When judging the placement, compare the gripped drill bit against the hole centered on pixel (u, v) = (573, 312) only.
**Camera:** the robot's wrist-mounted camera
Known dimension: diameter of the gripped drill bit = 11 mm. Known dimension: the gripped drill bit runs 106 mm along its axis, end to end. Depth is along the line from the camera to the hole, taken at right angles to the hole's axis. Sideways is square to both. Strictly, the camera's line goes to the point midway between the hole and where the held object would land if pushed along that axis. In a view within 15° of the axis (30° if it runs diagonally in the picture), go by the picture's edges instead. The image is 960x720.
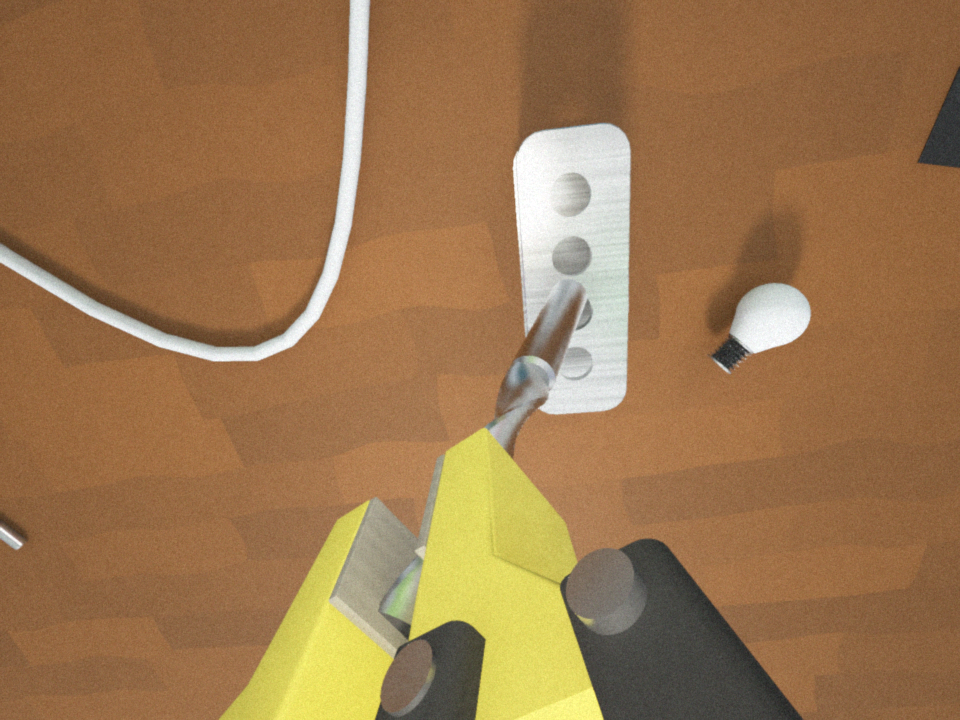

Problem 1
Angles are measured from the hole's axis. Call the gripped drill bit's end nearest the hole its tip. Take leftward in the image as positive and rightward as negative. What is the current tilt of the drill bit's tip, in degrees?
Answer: -21°
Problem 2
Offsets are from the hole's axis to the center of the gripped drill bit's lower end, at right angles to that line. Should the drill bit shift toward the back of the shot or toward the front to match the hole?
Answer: Toward the back
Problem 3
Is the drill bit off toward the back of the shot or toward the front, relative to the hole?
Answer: Toward the front
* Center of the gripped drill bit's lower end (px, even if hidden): (569, 294)
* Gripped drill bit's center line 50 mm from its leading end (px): (527, 385)
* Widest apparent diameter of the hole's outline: 39 px
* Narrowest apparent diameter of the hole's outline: 36 px
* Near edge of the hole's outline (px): (564, 297)
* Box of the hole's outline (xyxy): [554, 294, 592, 330]
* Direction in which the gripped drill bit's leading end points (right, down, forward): [0.35, -0.52, 0.78]
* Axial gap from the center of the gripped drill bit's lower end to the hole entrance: 16 mm
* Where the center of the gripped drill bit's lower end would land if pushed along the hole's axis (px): (563, 283)
